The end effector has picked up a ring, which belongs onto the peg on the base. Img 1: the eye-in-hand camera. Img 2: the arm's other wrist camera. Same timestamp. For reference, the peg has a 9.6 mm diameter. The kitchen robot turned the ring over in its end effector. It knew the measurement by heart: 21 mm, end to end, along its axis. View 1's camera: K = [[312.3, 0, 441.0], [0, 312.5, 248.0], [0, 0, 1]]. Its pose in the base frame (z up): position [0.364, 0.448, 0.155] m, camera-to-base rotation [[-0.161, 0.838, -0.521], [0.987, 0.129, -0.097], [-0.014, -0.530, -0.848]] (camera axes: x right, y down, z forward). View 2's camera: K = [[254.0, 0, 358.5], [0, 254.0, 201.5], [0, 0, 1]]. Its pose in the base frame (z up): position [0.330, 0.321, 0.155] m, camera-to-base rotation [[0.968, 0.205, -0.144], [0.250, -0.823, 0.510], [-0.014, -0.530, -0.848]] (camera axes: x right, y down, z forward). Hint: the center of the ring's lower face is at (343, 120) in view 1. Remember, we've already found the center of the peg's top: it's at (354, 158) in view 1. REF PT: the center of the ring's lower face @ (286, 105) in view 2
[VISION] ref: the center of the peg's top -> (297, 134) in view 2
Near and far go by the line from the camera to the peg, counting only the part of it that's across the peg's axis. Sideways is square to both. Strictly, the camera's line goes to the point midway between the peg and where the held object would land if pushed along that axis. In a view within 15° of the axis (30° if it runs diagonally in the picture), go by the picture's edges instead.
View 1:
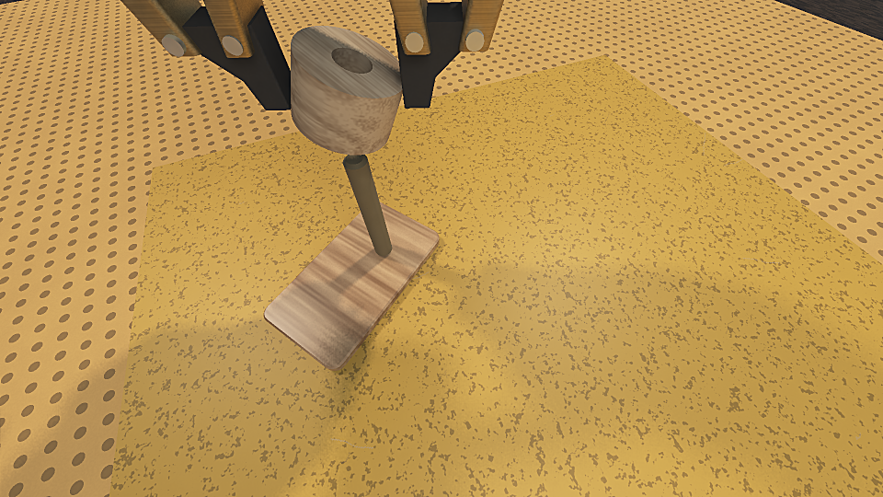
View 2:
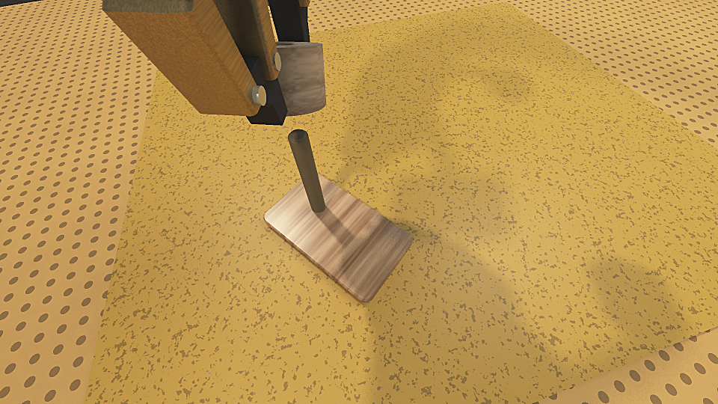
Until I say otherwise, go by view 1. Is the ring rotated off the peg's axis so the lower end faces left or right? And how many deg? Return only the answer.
21° left
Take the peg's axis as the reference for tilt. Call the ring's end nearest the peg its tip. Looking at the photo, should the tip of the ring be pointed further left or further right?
It should be pointed further right.
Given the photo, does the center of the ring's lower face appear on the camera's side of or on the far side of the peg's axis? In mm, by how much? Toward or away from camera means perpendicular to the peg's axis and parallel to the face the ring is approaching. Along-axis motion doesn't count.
0.7 mm to the far side
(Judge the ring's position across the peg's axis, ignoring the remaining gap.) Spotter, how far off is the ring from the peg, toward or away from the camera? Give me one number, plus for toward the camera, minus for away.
-0.7 mm
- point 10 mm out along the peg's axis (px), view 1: (347, 136)
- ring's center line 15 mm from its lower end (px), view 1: (349, 80)
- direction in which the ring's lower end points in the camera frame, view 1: [-0.37, 0.50, 0.78]
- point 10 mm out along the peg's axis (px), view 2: (292, 116)
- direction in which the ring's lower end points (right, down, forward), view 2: [-0.01, 0.82, 0.58]
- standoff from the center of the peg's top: 15.7 mm
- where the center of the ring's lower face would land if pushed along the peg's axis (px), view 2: (295, 134)
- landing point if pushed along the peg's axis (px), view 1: (354, 156)
